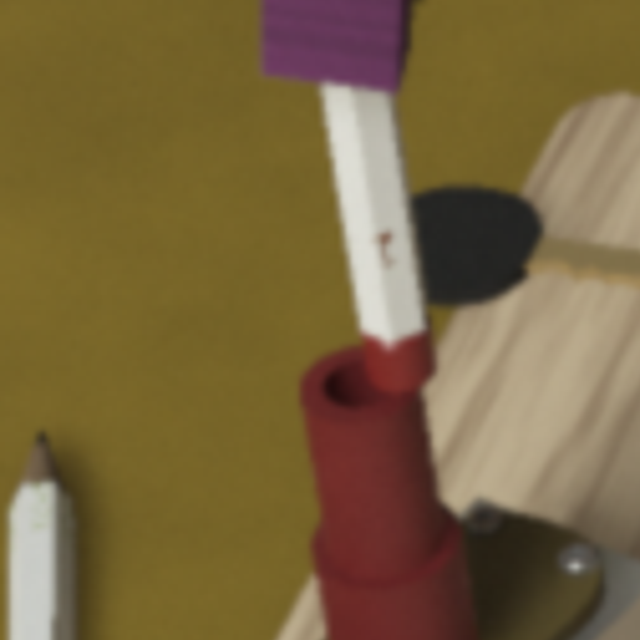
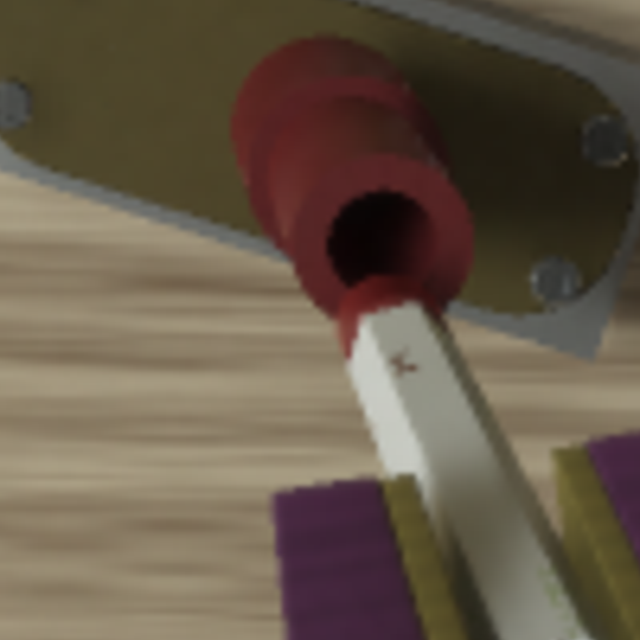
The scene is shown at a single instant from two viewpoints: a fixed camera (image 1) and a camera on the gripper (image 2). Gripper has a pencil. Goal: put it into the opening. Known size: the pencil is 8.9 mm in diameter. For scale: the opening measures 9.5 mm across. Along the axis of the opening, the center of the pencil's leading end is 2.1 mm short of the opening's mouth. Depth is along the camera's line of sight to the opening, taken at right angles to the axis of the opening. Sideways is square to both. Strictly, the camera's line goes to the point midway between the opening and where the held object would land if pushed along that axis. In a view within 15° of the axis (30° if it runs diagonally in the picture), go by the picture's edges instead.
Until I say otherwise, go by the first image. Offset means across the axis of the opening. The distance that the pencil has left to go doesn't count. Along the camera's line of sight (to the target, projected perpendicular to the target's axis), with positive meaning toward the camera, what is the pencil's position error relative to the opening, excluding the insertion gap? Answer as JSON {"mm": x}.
{"mm": 2.5}
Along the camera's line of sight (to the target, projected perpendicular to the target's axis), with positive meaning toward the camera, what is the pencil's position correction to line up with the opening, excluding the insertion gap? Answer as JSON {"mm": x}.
{"mm": -2.5}
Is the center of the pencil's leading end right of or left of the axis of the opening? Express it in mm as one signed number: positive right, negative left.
5.6
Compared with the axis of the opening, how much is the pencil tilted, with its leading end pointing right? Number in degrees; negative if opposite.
0
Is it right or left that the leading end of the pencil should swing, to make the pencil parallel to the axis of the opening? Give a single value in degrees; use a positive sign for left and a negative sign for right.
0
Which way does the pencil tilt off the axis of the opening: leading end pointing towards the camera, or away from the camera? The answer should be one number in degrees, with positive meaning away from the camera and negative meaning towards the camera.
0
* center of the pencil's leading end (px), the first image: (404, 376)
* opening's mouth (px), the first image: (360, 383)
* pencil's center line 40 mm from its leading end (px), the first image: (362, 116)
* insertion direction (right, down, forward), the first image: [0.11, 0.70, 0.71]
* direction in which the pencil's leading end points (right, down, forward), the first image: [0.11, 0.70, 0.71]
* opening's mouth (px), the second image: (382, 244)
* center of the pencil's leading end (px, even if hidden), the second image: (387, 322)
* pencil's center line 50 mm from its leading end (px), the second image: (486, 542)
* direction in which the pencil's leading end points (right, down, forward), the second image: [0.02, -0.08, 1.00]
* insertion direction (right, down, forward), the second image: [0.02, -0.08, 1.00]
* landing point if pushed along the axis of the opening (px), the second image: (383, 315)
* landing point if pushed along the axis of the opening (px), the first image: (406, 389)
